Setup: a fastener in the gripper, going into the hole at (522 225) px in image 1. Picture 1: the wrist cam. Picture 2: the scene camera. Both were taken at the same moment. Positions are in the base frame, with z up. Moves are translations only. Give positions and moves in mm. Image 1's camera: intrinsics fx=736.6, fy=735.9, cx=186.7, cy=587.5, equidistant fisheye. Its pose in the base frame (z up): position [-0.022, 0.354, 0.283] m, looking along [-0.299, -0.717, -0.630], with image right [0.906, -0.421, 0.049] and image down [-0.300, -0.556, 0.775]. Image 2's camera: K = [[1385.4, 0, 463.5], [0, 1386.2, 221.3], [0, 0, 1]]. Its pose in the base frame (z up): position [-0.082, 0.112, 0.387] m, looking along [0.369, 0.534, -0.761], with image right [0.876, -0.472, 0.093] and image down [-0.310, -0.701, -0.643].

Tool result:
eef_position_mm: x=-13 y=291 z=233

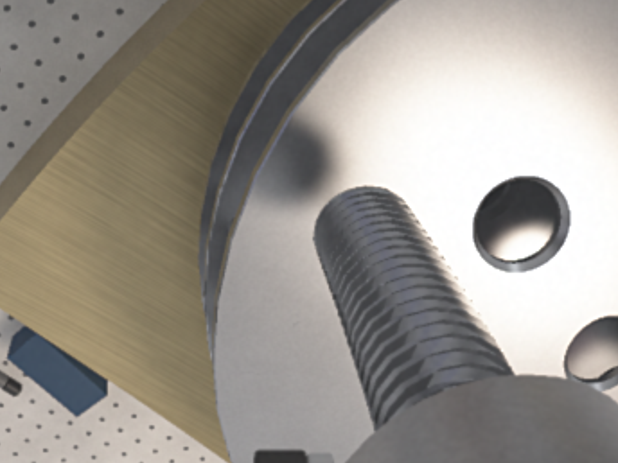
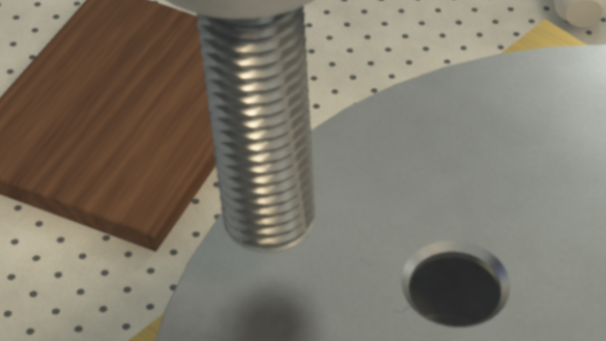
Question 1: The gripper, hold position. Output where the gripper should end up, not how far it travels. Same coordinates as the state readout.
x=-13 y=291 z=233
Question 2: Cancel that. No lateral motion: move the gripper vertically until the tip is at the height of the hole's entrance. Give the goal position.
x=-13 y=291 z=215
